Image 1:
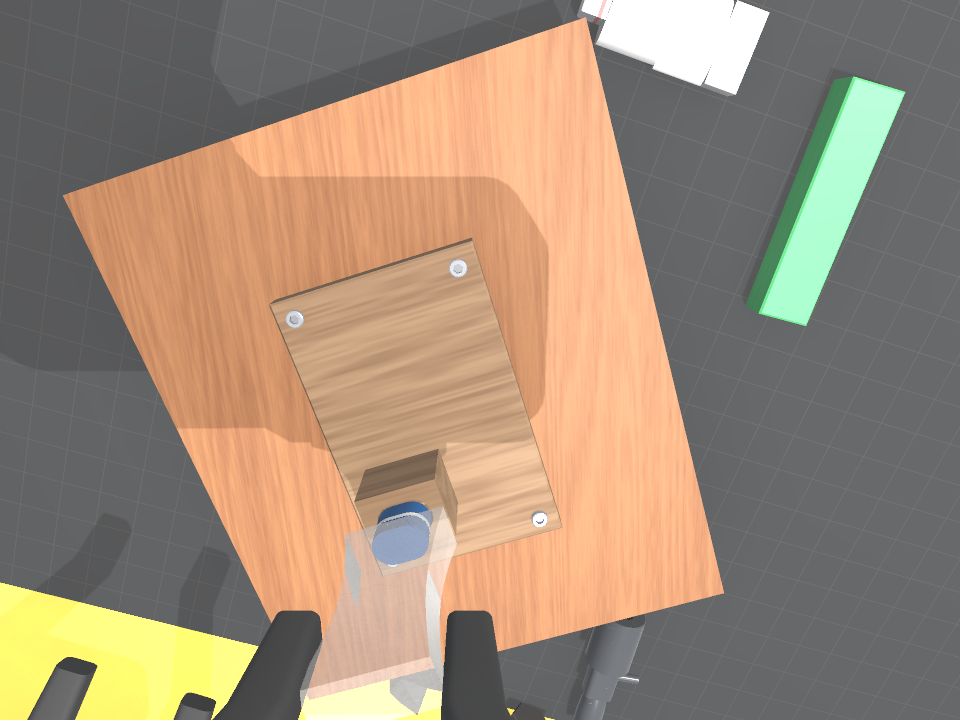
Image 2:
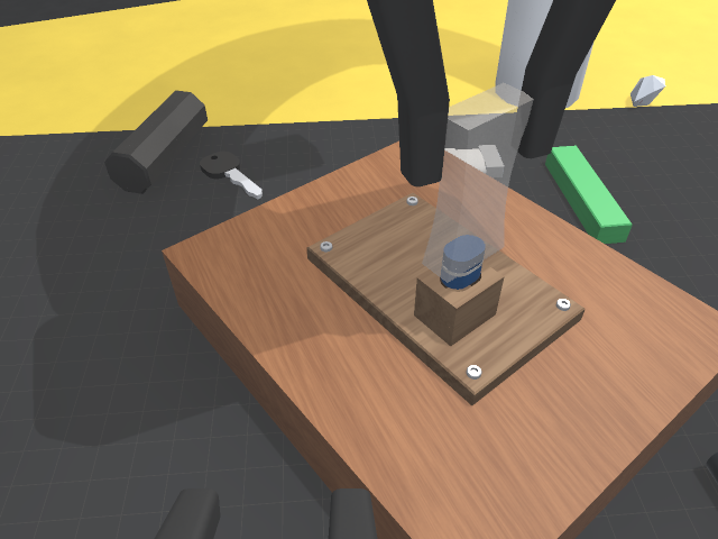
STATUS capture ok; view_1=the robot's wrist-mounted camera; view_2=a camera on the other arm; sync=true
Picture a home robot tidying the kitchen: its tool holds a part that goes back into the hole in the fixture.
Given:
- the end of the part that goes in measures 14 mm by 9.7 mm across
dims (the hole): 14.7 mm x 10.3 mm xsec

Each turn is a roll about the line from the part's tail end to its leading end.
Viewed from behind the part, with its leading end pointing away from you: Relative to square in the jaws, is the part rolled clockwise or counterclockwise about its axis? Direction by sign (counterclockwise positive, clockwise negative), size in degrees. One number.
17
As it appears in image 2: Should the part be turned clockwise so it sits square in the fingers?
Yes
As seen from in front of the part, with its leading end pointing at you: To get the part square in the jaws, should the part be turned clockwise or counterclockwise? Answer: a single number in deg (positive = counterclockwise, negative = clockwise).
17
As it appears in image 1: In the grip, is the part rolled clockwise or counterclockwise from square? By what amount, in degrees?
17 degrees counterclockwise
